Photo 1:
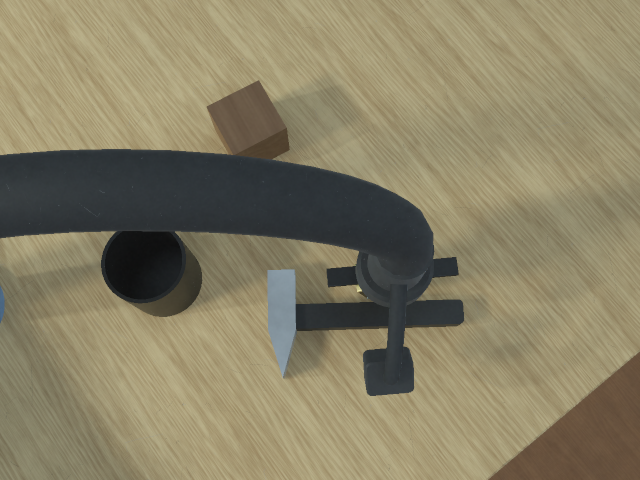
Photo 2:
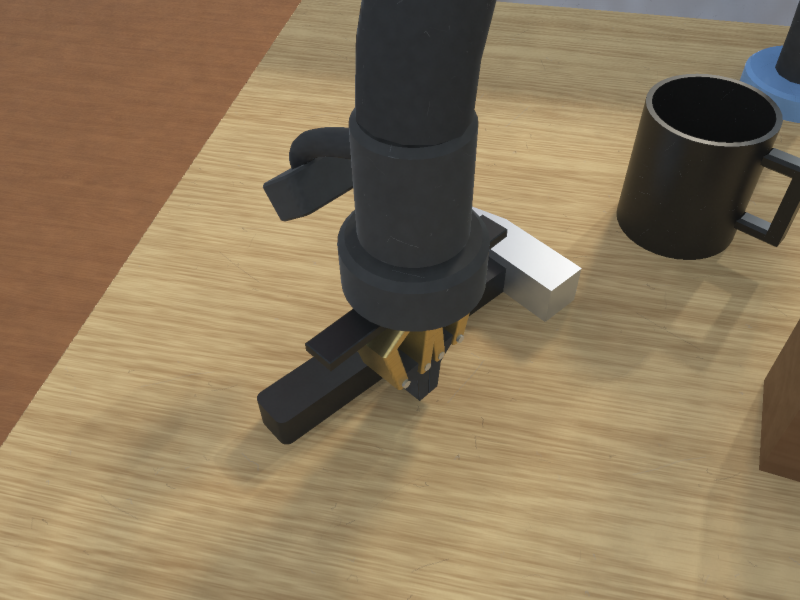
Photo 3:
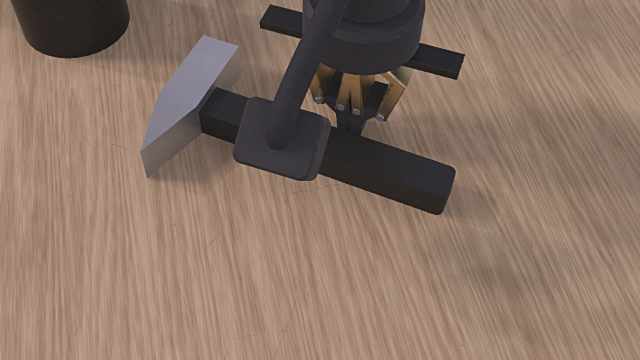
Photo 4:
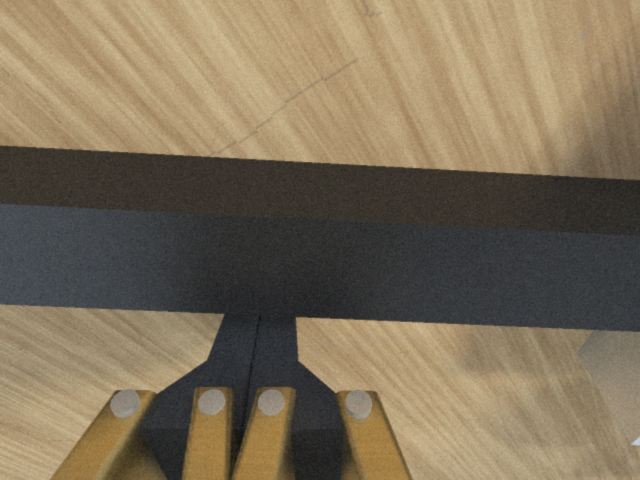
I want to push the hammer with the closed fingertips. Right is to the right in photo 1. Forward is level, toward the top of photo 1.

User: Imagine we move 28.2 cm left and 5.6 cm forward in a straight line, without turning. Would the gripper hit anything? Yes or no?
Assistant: Yes
